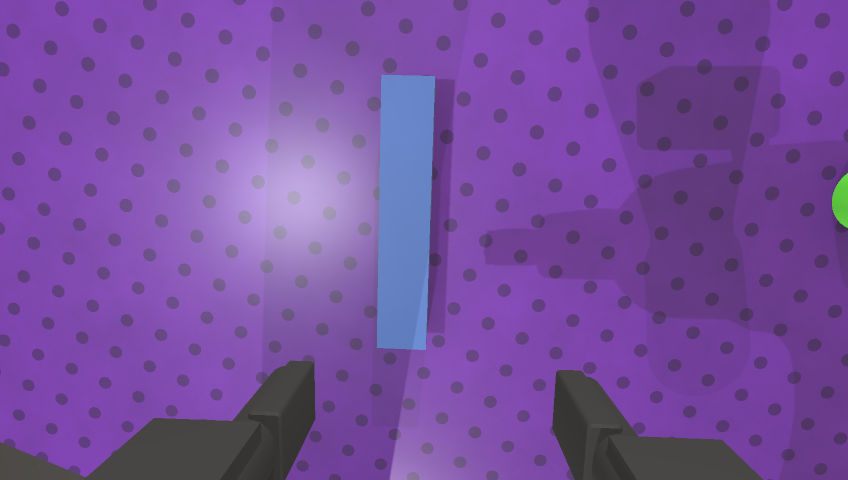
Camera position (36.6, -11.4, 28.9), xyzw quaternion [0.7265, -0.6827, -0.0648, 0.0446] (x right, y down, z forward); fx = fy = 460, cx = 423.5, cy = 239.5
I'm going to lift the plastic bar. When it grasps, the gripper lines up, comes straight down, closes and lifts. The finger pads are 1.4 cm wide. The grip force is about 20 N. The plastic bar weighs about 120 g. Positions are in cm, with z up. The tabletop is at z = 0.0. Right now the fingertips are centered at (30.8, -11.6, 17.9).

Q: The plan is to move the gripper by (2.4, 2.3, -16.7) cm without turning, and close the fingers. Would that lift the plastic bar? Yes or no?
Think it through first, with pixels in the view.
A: Open fingertips: (352, 221) and (452, 223)
Their height above the table: 1.1 cm
Way in: clear.
The fingers overlap it by 1.8 cm from their tips.
Width at the pads: 2.8 cm
Once gripped, the pads press on it head-on.
Weight: about 120 g
Center of mass: (406, 215), 0.4 cm horizontally from the middle of where it's gripped
The pads can hold that.
Answer: Yes
